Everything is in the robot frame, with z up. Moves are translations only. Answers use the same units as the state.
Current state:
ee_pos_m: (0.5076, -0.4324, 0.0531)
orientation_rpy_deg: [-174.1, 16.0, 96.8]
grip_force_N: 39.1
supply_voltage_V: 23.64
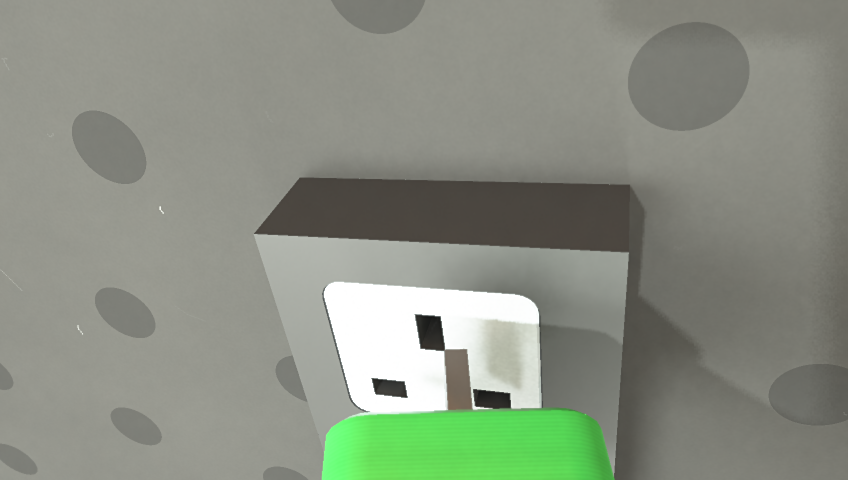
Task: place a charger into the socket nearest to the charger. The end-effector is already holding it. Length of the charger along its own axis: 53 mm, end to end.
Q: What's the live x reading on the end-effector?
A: 0.5076 m
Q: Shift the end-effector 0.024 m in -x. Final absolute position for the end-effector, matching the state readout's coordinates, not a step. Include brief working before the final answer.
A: Now at (0.5076, -0.4324, 0.0531)
Move by (-0.0240, 0.0000, 0.0000)
x: 0.5076 - 0.0240 = 0.4836
y: -0.4324 + 0.0000 = -0.4324
z: 0.0531 + 0.0000 = 0.0531
Answer: (0.4836, -0.4324, 0.0531)
